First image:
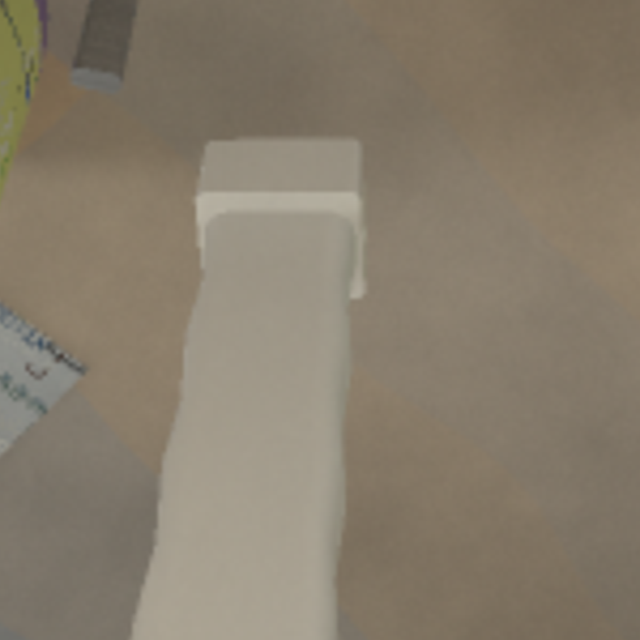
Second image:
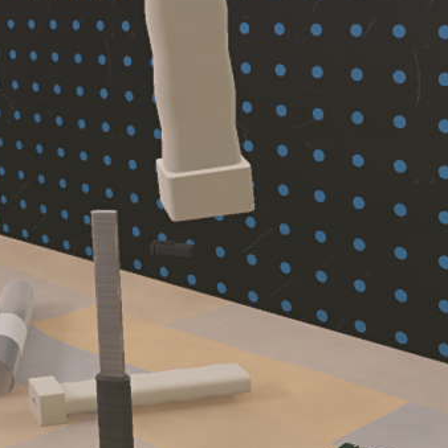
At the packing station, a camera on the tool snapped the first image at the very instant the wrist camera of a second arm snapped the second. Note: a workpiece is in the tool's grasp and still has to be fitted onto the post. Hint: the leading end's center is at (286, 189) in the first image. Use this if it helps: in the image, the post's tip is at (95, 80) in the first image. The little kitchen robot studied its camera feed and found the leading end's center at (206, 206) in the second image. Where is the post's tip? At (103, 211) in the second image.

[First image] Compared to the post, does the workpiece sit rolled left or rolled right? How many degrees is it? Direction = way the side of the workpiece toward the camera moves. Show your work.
Across its leading end, its midline runs from (209, 189) to (364, 189)
Matched to the post, that would run from (210, 173) to (362, 205)
So it's rolled about 15° left
Answer: 15° left
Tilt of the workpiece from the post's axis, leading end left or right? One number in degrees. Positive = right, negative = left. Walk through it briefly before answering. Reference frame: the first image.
Leading end at (286, 189)
50 mm back along its center line: (241, 599)
If it were straight, that would be at (294, 546)
The difference has a component of 46.0 px left
At about 13.99 px/mm, that's 46.0 / 13.99 = 3.3 mm
Its rear end leans asin(3.3 / 50) = 4° that way, so its leading end points right
Answer: 4
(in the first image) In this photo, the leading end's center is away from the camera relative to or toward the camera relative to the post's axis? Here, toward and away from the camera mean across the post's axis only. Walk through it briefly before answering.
The first image: leading end at (286, 189), post at (95, 80)
The second image: leading end at (206, 206), post at (103, 211)
Let g be the gap along the axis, d the offset away from the first image's camera, and s the offset to the right in the first image
s ≈ 20.1 mm
In the first image it looks 6.5 mm out along the axis: 0.45 g + 0.89 d - 0.12 s = 6.5
In the second image it looks 0.4 mm out along the axis: 0.97 g - 0.26 d - 0.01 s = 0.4
Solving: g = 2.9 mm, d = 8.5 mm
Answer: Away
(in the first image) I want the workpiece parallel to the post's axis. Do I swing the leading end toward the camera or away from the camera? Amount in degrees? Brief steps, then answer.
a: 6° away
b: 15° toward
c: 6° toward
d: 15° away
Leading end at (286, 189)
50 mm back along its center line: (241, 599)
If it were straight, that would be at (294, 546)
The difference has a component of 61.2 px away from the camera
At about 11.36 px/mm, that's 61.2 / 11.36 = 5.4 mm
Its rear end leans asin(5.4 / 50) = 6° that way, so its leading end points toward the camera
Answer: a
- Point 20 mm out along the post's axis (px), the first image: (72, 180)
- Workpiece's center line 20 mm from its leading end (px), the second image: (196, 110)
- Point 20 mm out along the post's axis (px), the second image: (98, 119)
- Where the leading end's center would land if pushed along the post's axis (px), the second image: (207, 220)
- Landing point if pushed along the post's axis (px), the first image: (286, 174)
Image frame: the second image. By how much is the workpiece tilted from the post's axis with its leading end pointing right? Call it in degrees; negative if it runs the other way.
4
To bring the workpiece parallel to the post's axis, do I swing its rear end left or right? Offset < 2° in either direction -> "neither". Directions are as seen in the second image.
Right
